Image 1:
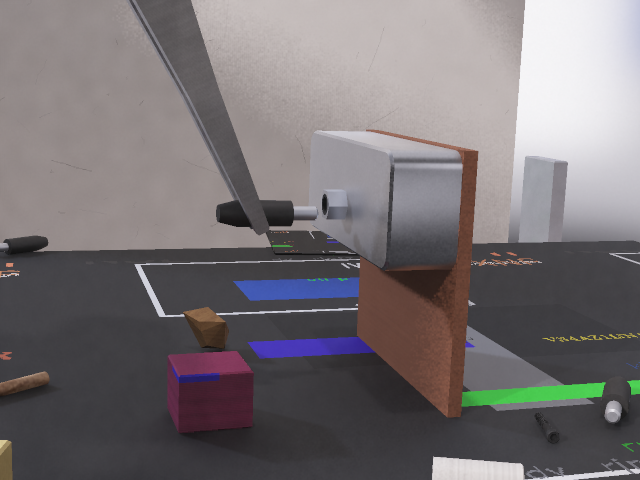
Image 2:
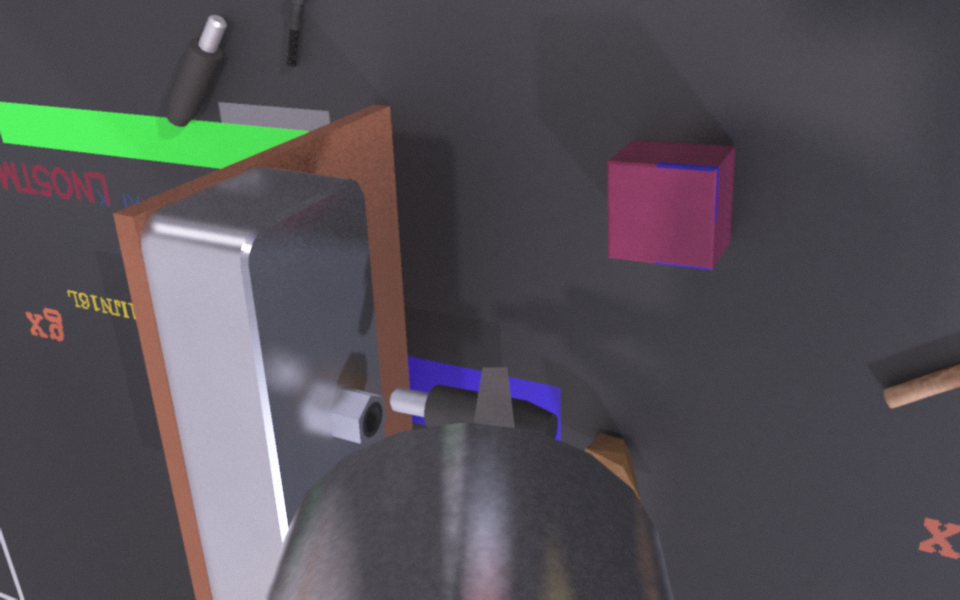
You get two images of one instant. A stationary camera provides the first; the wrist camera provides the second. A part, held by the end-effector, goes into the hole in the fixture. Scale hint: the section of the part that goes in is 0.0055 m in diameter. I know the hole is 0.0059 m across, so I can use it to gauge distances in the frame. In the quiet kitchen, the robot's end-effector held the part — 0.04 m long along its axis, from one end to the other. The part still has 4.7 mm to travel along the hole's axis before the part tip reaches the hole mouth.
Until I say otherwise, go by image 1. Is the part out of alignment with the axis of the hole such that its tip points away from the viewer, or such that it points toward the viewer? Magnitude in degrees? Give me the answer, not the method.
Away, 3.8°
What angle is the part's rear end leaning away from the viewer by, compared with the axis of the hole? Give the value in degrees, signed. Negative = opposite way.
-3.8
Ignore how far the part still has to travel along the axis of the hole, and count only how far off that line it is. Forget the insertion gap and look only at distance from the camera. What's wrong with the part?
Too close to the camera.
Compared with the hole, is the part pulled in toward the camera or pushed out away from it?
Pulled in
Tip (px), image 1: (316, 213)
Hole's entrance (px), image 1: (324, 204)
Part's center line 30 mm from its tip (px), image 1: (242, 213)
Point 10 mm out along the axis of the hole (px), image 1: (300, 204)
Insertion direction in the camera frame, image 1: [0.96, -0.01, 0.27]
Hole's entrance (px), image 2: (372, 419)
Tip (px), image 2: (394, 398)
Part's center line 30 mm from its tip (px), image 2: (511, 421)
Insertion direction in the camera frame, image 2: [-0.90, -0.17, 0.40]
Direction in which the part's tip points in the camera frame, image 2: [-0.89, -0.12, 0.44]
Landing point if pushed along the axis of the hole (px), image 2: (377, 394)
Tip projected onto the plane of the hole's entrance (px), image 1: (328, 213)
